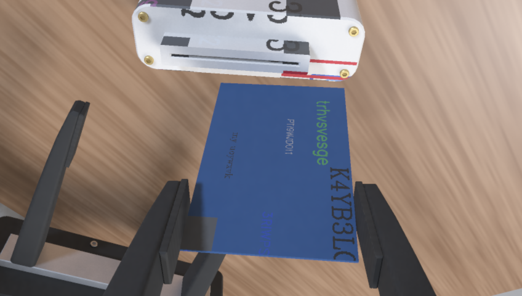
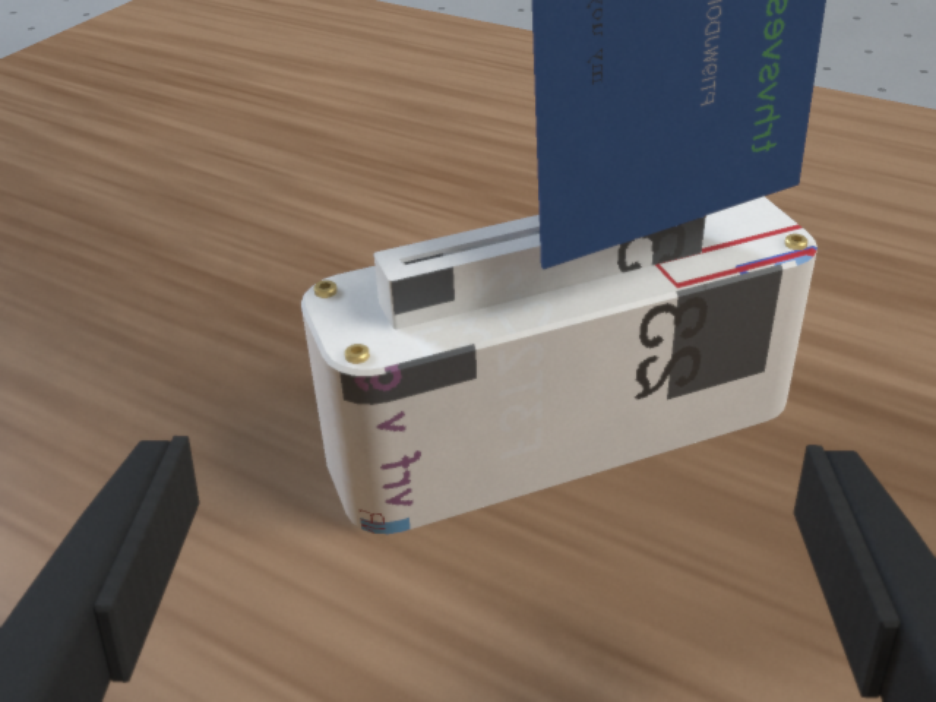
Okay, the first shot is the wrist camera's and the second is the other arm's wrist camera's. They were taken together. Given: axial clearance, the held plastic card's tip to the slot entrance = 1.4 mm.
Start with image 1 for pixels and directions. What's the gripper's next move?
Swing the held plastic card's tail end 3° right, pivoting on its tip. Turn it 4° clockwise, as seen from its tail end. Shift the held plastic card 21.0 mm left and 10.5 mm to the near side. Then slide it straight in.
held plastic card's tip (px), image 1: (282, 85)
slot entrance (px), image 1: (234, 60)
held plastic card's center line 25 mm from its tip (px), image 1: (278, 123)
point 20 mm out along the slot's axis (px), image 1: (230, 88)
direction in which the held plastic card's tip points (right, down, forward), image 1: [0.08, -0.69, 0.72]
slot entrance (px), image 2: (544, 228)
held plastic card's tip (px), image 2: (674, 225)
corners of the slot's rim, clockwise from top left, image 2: (409, 258), (668, 197), (672, 200), (411, 261)
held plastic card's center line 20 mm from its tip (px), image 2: (681, 125)
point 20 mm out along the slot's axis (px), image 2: (546, 128)
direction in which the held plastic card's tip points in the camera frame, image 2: [0.07, 0.76, 0.64]
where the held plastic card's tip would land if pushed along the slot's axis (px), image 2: (674, 232)
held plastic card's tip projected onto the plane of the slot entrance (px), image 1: (282, 83)
